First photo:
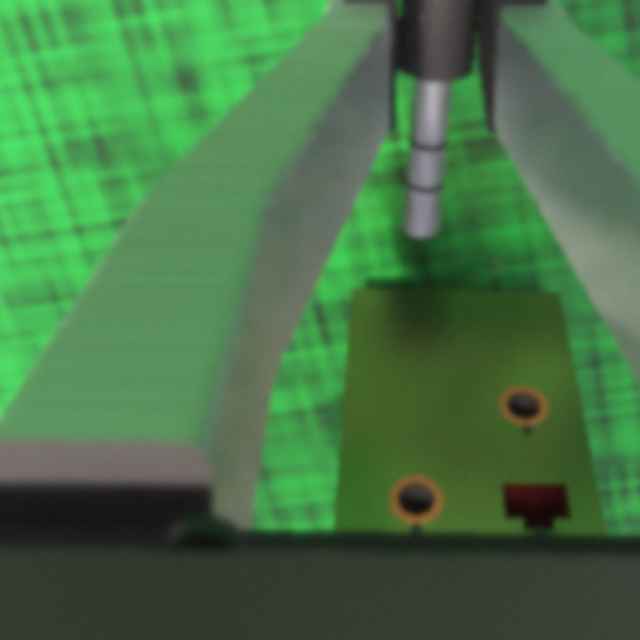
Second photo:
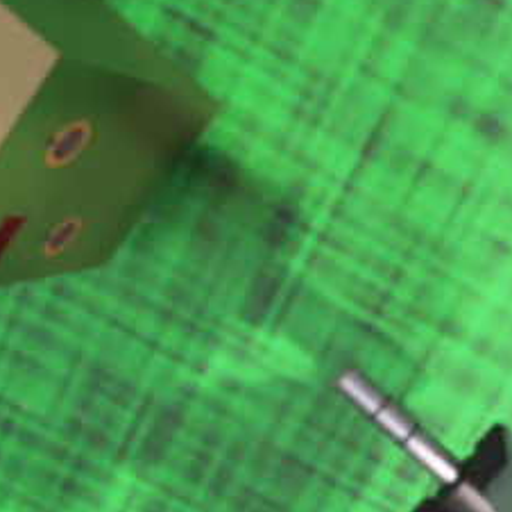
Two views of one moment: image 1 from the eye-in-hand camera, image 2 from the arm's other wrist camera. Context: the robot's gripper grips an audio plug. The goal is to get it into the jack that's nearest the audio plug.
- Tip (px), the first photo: (420, 230)
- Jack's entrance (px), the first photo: (416, 499)
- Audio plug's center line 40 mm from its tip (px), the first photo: (439, 6)
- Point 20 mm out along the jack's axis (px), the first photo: (418, 418)
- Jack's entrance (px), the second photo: (68, 143)
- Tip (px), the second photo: (340, 373)
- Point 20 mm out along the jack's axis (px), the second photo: (160, 221)
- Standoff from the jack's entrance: 61.6 mm
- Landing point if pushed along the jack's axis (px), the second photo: (69, 141)
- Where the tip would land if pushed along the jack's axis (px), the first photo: (413, 500)

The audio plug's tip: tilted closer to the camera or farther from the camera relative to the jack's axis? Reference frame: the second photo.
Closer

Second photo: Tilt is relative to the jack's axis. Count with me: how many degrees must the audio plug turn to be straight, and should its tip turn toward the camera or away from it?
6 degrees, away from the camera.

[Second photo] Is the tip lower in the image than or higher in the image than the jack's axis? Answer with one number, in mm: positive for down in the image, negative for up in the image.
-0.4

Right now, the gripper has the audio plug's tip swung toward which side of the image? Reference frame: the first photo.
Left

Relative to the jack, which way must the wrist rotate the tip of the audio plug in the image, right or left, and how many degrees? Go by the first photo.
Right, 3 degrees

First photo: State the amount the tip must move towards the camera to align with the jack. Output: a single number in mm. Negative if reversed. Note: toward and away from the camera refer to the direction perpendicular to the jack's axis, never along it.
-0.4
